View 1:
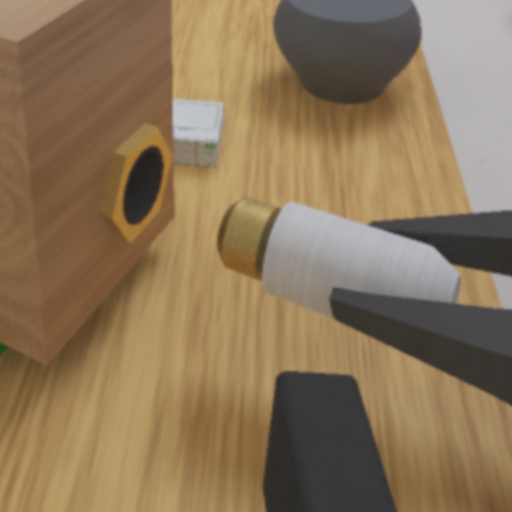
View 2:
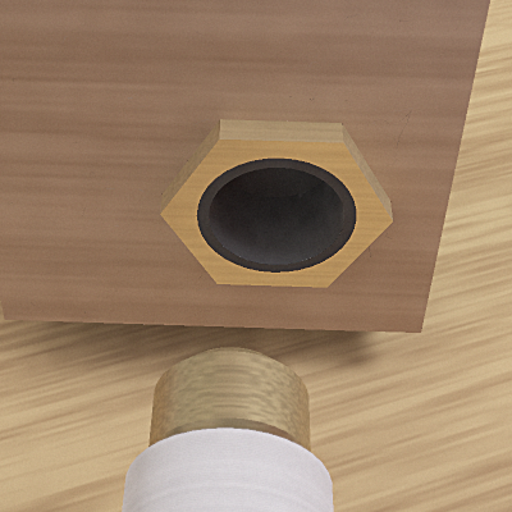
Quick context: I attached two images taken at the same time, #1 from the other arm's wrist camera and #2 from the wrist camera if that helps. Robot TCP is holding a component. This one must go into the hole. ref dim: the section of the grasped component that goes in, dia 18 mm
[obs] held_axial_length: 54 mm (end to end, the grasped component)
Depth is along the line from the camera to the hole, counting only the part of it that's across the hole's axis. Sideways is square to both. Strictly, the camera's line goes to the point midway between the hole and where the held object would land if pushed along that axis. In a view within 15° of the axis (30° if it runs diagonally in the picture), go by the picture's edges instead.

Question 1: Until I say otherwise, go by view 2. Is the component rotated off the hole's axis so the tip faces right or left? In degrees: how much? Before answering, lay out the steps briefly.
Tip at [231, 381]
10 mm back along its center line: [229, 455]
If it were straight, that would be at [229, 455]
The difference has a component of 0.0 px right
At about 9.07 px/mm, that's 0.0 / 9.07 = 0.0 mm
Its tail end leans asin(0.0 / 10) = 0° that way
Final answer: 0°

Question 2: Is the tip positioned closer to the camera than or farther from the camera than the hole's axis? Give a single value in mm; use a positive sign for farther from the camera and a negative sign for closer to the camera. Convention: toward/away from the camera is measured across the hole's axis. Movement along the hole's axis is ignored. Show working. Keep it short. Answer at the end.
View 2: tip at [231, 381], hole at [276, 217]
View 1: tip at [227, 228], hole at [143, 185]
Let g be the gap along the axis, d the offset away from view 2's camera, and s the offset to the right in view 2
s ≈ -5.5 mm
In view 2 it looks 19.1 mm out along the axis: 0.7 g + 0.71 d + 0.02 s = 19.1
In view 1 it looks 3.5 mm across the axis (down is positive): 0.75 d - 0.66 s = 3.5
Solving: g = 27.6 mm, d = -0.2 mm
Final answer: -0.2

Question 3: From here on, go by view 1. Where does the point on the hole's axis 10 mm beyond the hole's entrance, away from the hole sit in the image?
[176, 196]

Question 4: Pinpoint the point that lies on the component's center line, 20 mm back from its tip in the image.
[304, 255]

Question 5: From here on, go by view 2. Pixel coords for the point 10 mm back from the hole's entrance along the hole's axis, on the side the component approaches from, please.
[277, 271]

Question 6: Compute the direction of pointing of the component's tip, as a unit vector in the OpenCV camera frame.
[0.03, -0.64, 0.77]

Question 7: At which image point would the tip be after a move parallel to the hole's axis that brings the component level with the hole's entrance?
[236, 216]

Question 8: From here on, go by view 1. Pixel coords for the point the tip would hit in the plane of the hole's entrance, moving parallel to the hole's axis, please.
[133, 196]

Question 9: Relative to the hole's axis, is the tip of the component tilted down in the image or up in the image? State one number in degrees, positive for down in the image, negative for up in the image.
0
